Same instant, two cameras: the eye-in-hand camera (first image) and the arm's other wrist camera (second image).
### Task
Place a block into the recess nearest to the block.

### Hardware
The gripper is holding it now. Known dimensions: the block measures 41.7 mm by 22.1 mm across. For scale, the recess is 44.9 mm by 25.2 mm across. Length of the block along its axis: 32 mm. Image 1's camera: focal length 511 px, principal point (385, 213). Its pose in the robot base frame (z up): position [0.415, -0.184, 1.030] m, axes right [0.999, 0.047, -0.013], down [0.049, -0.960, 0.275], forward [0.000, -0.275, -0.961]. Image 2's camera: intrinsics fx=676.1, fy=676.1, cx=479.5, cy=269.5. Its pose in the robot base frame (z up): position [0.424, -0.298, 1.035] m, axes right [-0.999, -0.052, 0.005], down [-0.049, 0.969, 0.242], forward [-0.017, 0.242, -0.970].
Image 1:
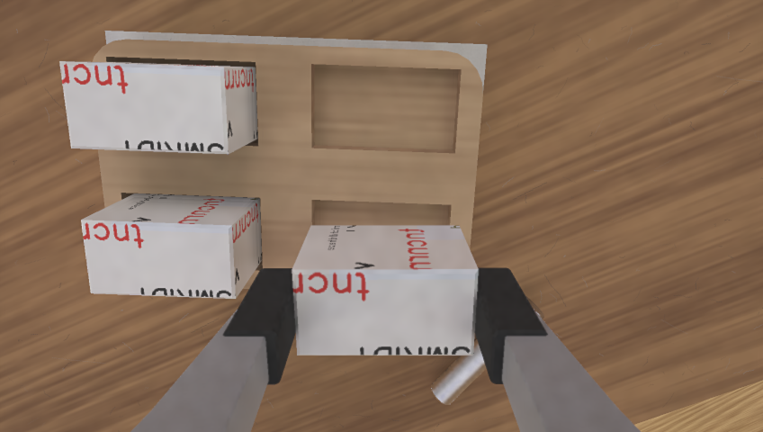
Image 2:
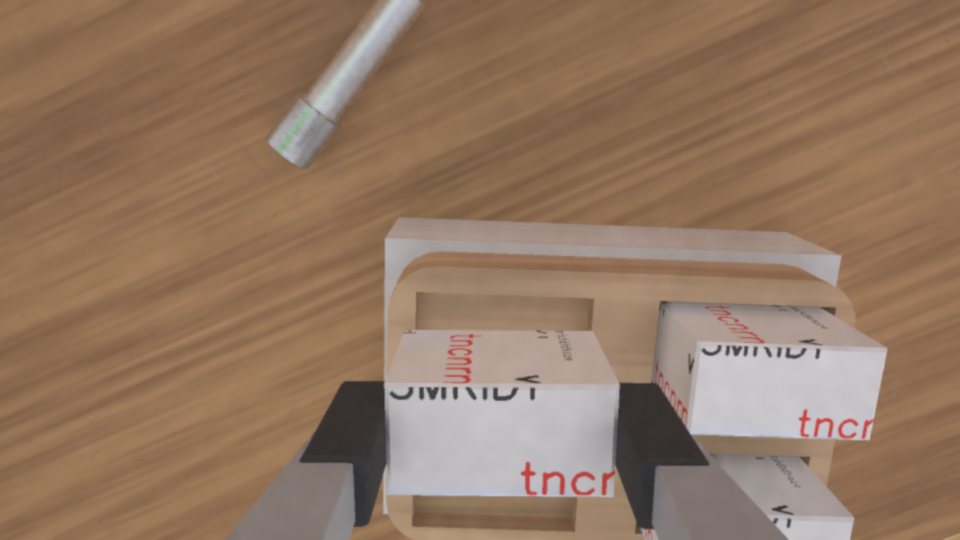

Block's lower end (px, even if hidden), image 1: (385, 260)
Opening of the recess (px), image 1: (380, 239)
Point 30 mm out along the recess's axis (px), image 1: (377, 275)
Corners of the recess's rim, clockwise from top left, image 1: (311, 199), (451, 204), (446, 277), (312, 272)
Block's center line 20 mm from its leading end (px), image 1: (385, 291)
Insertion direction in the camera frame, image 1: [0.01, -0.28, 0.96]
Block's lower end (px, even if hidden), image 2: (498, 375)
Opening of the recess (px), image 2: (503, 342)
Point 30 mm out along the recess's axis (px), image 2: (508, 391)
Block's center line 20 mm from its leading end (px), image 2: (499, 413)
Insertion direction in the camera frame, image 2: [0.00, -0.24, 0.97]
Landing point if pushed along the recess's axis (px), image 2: (495, 344)
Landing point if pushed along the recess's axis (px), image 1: (386, 238)

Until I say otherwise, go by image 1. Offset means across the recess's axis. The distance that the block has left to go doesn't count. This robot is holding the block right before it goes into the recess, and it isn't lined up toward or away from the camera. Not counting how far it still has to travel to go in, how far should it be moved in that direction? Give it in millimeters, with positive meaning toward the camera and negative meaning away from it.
-0.6 mm

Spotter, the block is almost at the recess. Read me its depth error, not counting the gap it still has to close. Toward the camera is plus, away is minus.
+0.6 mm

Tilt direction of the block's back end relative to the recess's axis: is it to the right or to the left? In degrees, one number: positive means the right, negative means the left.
+1

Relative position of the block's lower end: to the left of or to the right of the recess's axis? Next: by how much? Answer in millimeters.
1.8 mm right

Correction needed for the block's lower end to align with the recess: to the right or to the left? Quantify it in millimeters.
1.8 mm left

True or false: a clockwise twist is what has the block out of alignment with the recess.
False

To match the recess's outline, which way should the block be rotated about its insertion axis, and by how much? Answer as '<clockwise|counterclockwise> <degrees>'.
clockwise 2
